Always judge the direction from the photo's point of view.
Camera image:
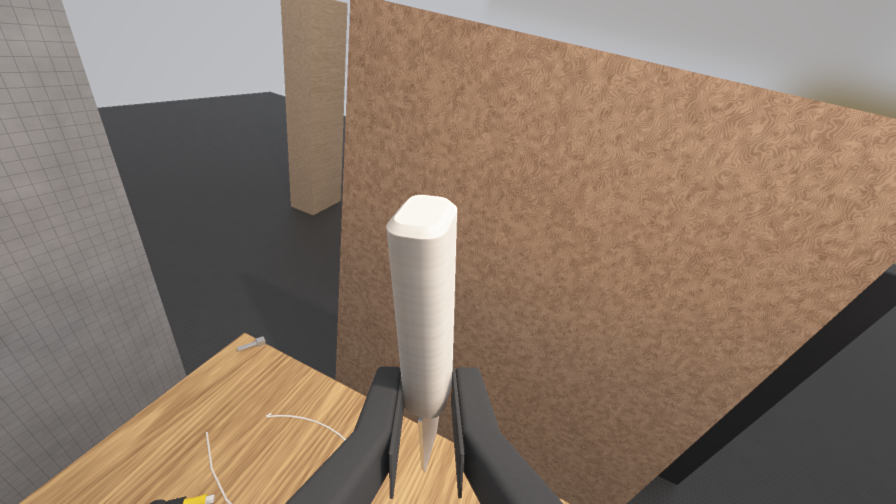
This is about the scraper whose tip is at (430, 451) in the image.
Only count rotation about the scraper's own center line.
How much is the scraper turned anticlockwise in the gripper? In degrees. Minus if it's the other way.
-15
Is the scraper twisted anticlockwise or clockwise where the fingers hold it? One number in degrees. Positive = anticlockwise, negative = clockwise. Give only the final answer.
-15
